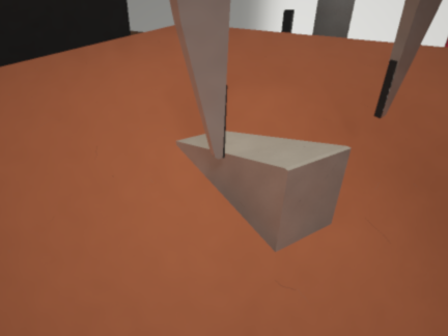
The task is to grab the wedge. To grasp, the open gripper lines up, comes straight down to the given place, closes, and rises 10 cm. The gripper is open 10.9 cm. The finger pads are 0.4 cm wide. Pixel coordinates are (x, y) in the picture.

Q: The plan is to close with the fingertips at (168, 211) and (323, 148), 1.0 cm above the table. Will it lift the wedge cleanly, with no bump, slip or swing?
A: Yes.
